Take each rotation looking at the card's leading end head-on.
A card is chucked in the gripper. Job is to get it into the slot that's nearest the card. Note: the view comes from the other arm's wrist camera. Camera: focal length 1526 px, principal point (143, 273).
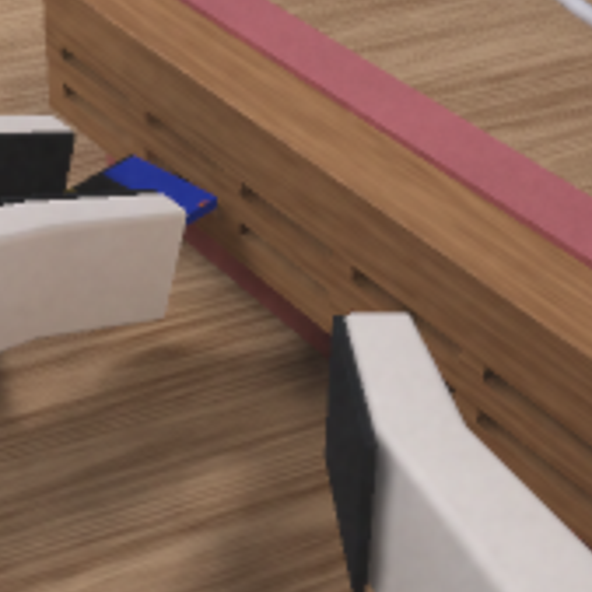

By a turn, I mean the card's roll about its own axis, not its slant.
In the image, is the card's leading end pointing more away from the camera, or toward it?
Away
